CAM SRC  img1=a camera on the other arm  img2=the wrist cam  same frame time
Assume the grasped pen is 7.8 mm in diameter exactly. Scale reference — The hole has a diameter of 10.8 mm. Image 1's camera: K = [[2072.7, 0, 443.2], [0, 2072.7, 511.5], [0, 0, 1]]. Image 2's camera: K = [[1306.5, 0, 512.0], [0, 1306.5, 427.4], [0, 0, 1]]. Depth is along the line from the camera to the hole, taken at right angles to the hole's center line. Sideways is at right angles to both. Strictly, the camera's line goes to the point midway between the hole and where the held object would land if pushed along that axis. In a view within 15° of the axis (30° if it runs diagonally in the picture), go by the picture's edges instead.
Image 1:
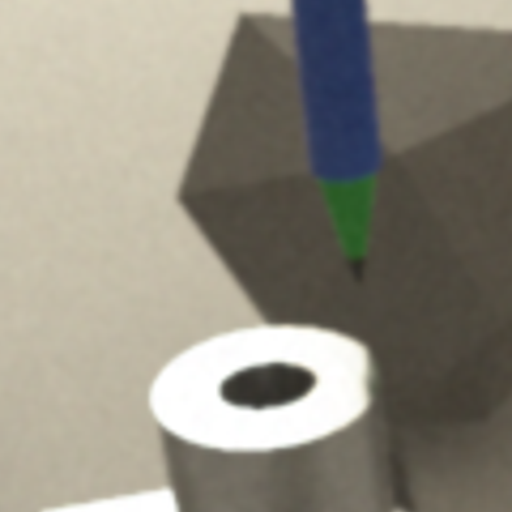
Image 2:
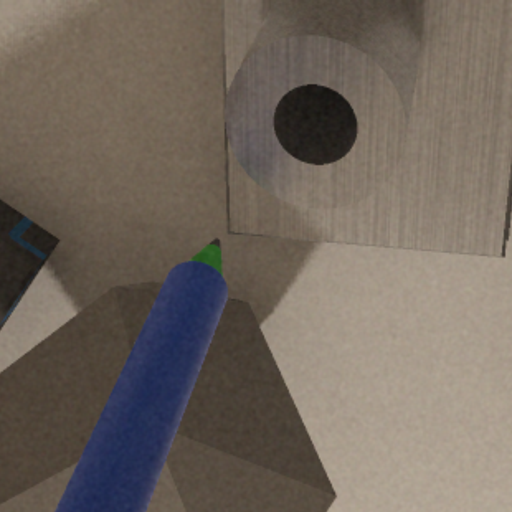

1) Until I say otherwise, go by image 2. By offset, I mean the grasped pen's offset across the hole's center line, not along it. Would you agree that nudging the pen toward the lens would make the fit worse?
No
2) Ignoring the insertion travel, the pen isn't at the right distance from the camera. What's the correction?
Bring it closer to the camera.
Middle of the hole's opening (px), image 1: (267, 385)
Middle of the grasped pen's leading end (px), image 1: (358, 281)
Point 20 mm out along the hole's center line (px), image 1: (242, 207)
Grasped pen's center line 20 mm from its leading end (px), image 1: (340, 110)
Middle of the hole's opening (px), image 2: (315, 125)
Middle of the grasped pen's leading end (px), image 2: (217, 240)
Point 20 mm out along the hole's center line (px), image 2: (293, 188)
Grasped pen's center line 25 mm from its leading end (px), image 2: (177, 333)
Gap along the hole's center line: 1.1 mm
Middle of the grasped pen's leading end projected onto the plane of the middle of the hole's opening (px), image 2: (218, 237)
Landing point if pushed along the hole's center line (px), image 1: (359, 289)
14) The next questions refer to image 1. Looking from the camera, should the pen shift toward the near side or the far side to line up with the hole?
Near side
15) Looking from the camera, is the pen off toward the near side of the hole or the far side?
Far side
